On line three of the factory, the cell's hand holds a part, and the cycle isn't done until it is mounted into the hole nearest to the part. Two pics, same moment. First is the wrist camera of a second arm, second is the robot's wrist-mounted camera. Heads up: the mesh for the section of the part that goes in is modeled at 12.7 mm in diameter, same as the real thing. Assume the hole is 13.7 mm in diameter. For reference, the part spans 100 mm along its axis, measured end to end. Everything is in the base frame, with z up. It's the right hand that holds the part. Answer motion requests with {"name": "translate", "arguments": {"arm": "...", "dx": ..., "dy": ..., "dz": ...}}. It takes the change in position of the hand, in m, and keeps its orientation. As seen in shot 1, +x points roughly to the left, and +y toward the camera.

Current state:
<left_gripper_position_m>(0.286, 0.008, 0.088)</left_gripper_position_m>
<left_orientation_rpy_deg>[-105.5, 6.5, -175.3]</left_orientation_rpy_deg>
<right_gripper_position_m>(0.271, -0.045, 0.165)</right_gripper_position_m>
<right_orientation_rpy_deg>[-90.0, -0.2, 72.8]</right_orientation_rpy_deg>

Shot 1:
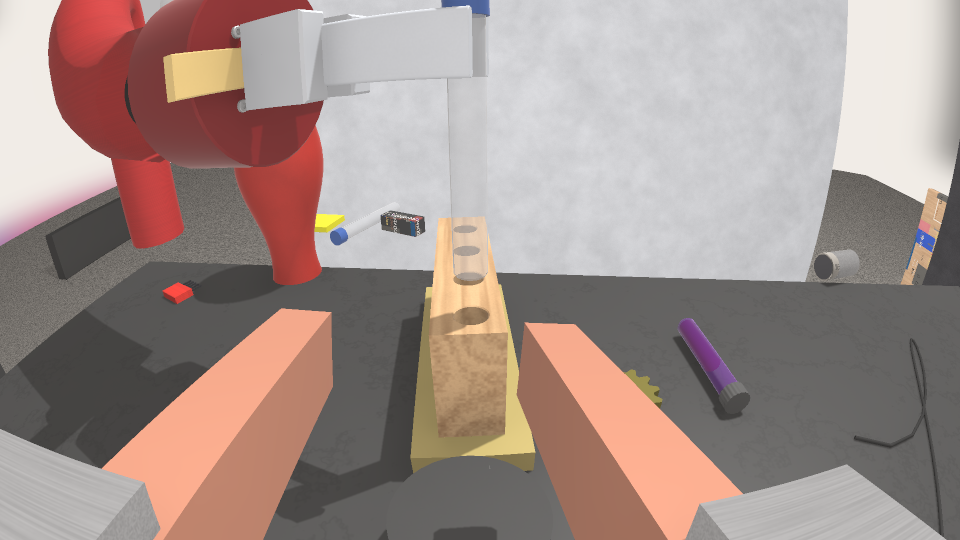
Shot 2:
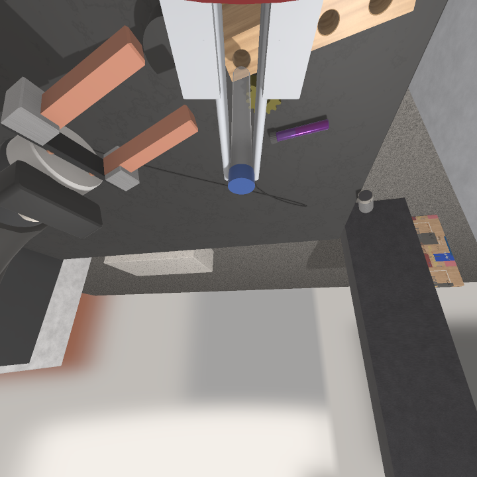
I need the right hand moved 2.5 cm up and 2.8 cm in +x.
{"name": "translate", "arguments": {"arm": "right", "dx": 0.028, "dy": 0.000, "dz": 0.025}}
